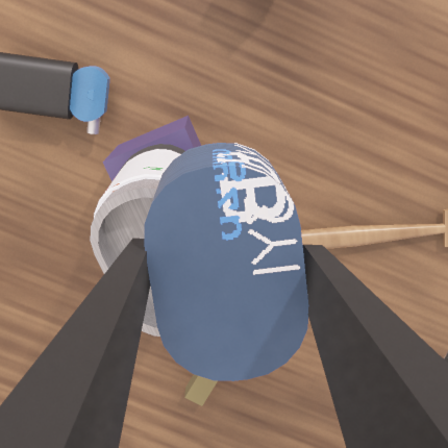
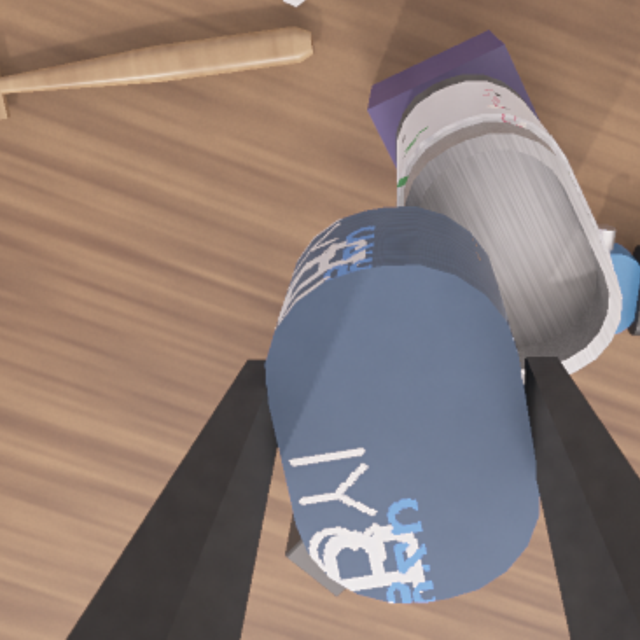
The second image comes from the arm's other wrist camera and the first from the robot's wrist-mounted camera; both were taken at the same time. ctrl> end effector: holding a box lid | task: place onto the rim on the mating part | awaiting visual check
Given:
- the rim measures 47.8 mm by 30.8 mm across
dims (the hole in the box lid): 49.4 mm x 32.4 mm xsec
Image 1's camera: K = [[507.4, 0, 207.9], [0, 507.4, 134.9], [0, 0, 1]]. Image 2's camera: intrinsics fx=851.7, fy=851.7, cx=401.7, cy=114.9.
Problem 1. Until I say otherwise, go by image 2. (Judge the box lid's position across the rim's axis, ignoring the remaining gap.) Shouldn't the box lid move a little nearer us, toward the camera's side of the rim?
Yes
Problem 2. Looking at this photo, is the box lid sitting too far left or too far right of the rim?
It's sitting too far left.
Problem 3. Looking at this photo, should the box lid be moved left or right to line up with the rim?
It should be moved right.
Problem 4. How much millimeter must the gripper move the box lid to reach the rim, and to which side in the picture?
21.5 mm to the right
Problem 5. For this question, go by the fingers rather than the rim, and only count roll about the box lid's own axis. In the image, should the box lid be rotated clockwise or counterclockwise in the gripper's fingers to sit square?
clockwise
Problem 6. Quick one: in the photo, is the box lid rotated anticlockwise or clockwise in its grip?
It's rotated anticlockwise in its grip.
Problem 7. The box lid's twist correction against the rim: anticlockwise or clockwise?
The twist correction is anticlockwise.
